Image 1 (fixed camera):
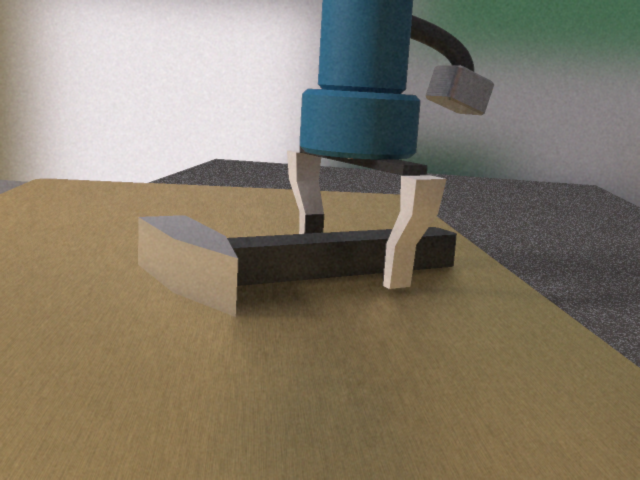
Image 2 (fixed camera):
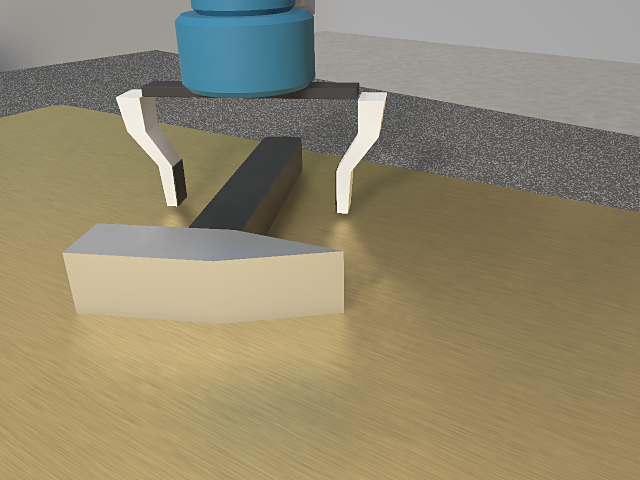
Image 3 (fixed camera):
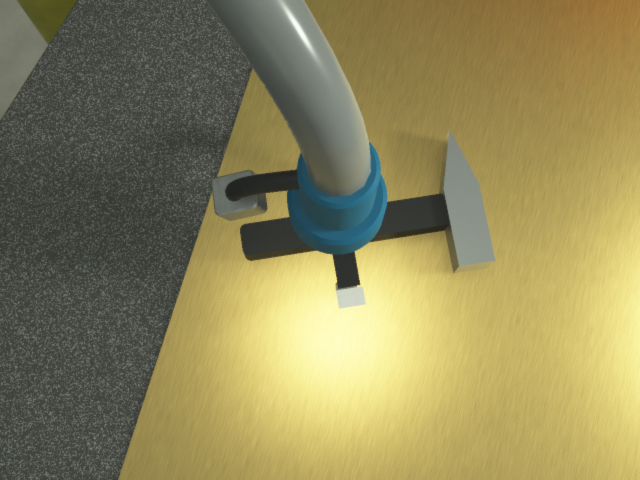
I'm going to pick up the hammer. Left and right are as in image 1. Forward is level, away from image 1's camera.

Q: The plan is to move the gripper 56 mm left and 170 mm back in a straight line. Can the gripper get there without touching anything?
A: No
